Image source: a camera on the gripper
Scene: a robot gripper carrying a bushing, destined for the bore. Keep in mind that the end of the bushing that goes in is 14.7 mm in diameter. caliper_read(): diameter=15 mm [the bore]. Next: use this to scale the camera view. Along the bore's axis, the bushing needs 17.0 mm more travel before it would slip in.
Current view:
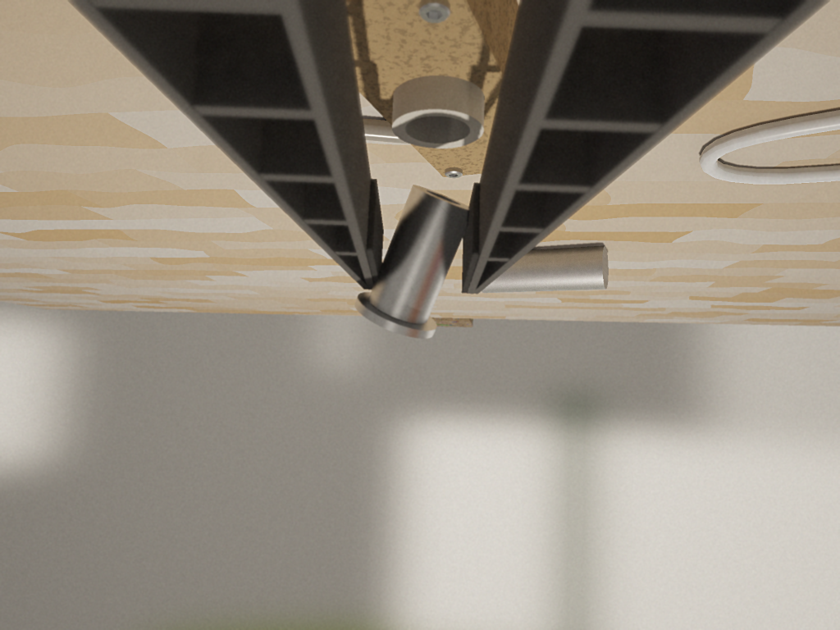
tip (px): (443, 197)
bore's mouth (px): (437, 130)
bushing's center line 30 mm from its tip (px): (394, 317)
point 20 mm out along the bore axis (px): (434, 214)
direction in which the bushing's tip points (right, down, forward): [0.37, -0.89, -0.27]
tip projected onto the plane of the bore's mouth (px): (446, 124)
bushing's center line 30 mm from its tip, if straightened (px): (438, 332)

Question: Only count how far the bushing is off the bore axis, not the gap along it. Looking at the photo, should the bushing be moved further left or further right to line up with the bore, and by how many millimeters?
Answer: Further left, 2 mm

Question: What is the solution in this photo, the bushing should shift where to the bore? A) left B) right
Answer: A

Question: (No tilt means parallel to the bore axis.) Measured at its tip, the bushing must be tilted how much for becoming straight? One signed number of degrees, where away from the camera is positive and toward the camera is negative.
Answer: +23.0°

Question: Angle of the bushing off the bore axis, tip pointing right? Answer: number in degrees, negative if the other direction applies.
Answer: 20.3

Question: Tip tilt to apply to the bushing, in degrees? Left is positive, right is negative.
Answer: +20.3°

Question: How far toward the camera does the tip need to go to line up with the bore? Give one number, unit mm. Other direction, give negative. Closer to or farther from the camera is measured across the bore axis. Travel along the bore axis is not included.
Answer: -3
